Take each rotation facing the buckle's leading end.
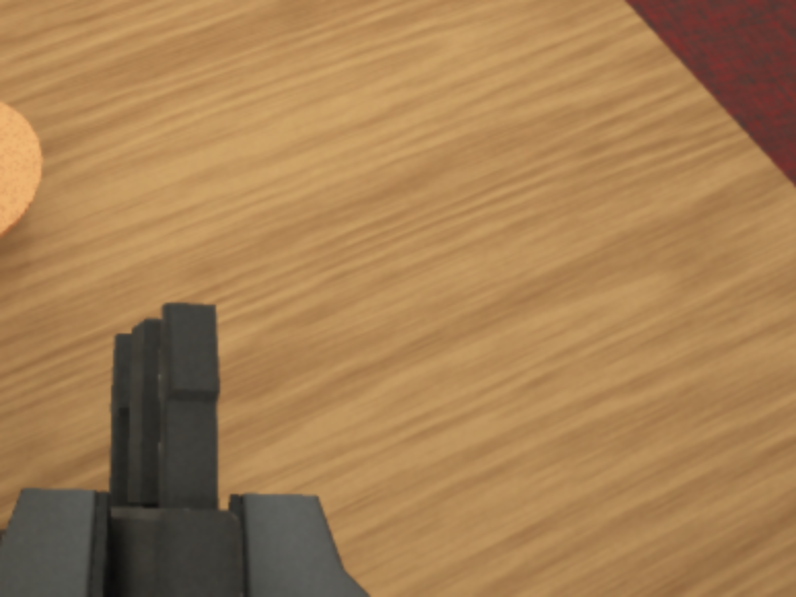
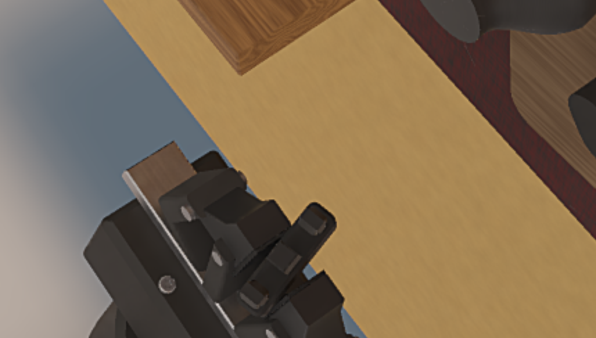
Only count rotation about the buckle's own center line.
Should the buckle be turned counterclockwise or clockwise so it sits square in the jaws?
clockwise

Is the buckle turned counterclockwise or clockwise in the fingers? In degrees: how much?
16° counterclockwise
